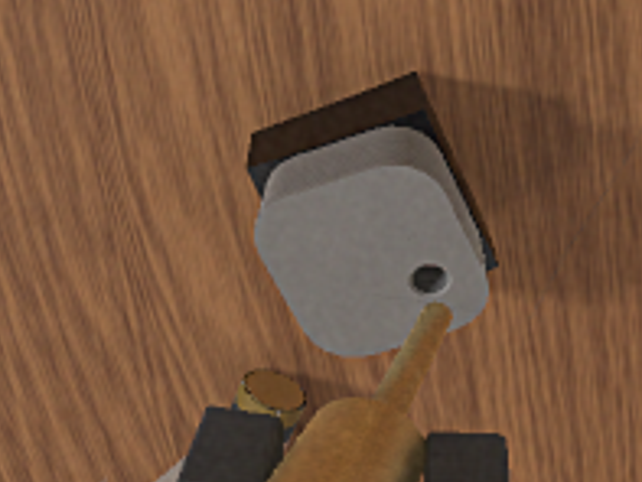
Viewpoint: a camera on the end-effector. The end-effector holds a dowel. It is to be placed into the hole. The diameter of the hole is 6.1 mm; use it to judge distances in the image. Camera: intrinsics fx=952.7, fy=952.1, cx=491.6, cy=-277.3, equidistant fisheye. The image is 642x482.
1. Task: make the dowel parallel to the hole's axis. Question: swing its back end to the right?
yes

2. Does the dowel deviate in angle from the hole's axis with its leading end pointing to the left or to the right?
right

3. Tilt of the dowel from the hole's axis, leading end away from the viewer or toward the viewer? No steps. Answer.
away

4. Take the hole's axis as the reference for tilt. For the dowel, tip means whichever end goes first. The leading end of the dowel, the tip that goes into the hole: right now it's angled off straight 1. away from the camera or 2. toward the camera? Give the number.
1

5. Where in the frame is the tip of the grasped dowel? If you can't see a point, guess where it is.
[437, 315]

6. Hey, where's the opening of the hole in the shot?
[429, 280]

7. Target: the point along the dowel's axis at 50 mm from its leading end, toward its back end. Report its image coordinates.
[351, 475]

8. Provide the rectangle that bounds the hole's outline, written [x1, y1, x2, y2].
[411, 266, 448, 295]

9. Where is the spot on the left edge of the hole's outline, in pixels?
[411, 281]

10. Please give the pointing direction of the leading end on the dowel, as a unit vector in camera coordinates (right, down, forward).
[0.14, 0.20, 0.97]

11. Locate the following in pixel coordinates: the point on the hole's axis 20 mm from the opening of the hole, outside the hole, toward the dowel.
[434, 349]

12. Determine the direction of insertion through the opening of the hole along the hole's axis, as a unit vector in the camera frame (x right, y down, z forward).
[-0.09, 0.00, 1.00]

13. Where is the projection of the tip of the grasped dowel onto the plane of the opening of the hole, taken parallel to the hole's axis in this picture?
[434, 280]
